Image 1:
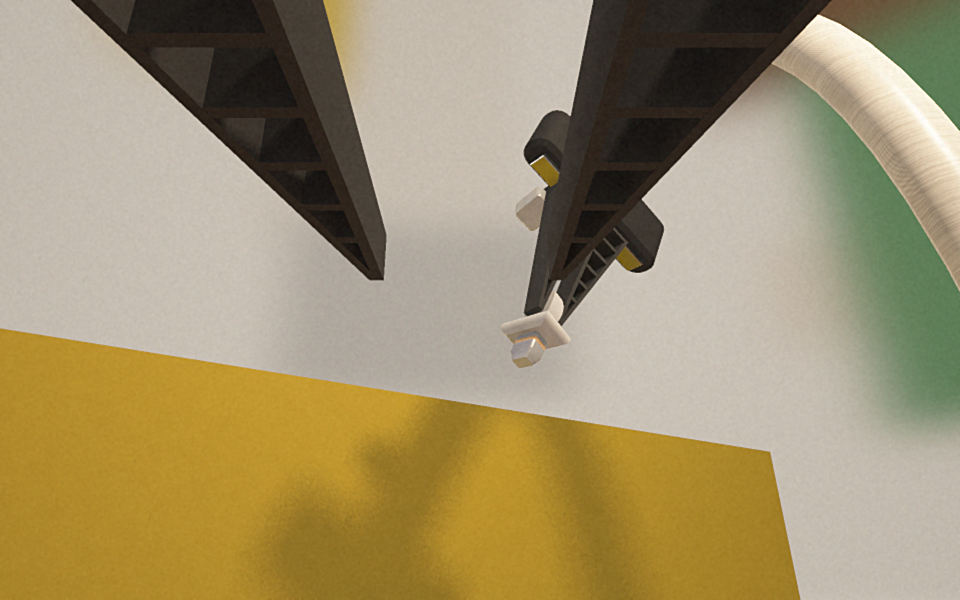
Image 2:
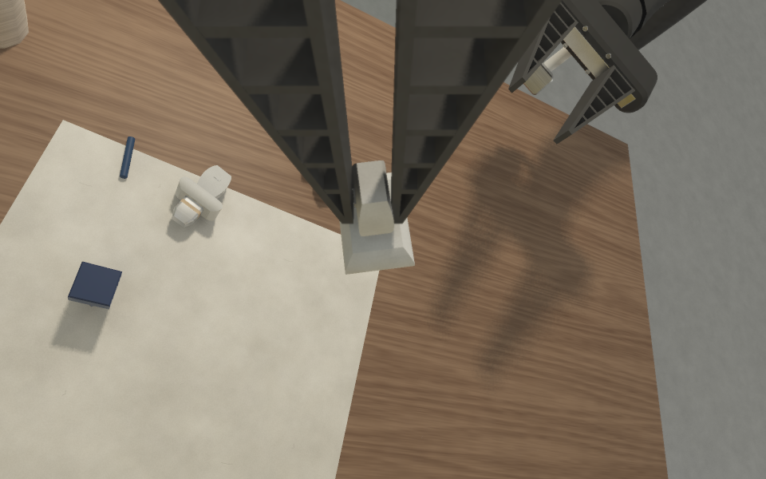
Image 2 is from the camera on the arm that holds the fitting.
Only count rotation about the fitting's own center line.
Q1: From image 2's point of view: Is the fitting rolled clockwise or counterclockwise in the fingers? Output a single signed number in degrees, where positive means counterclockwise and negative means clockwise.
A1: 8
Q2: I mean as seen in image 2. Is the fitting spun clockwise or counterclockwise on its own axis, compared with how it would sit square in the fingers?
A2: Counterclockwise
